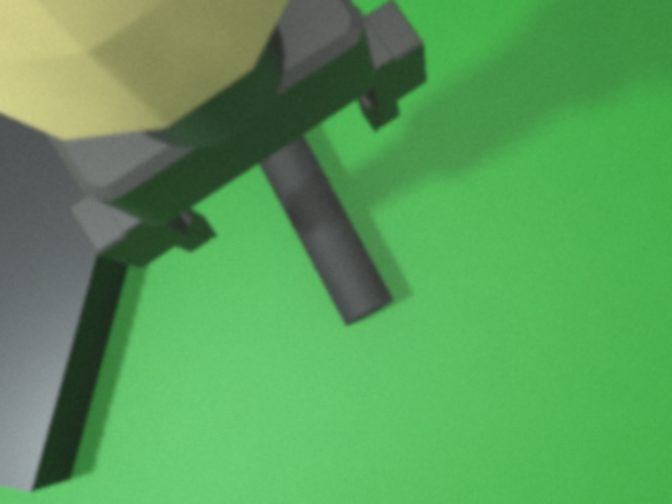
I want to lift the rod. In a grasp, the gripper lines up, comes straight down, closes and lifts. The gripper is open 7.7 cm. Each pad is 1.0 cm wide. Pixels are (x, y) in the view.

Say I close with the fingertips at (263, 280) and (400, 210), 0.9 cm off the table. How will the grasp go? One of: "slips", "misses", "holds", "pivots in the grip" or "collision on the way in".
holds
